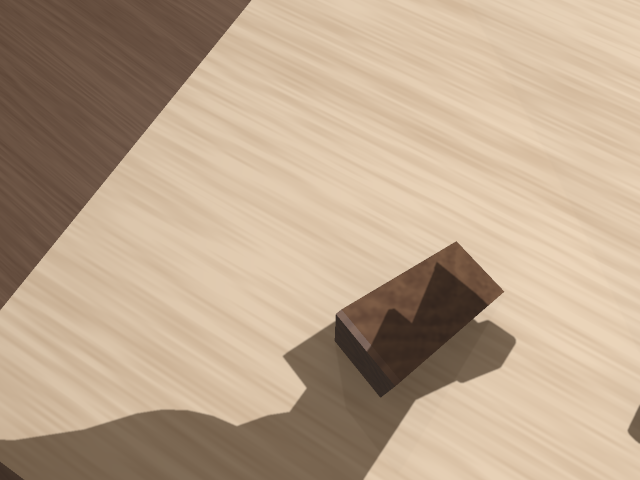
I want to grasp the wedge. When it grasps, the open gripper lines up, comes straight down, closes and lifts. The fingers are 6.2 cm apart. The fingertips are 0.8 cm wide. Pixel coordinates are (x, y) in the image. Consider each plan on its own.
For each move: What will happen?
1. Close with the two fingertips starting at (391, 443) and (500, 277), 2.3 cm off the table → It slips out as the fingers close.
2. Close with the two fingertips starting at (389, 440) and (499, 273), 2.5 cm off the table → It slips out as the fingers close.
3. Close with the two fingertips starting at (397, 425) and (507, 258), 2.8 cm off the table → A finger catches its edge, and pushes it aside.
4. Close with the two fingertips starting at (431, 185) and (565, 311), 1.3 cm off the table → The fingers miss it, and close on air.
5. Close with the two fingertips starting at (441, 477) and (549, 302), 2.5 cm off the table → The fingers miss it, and close on air.
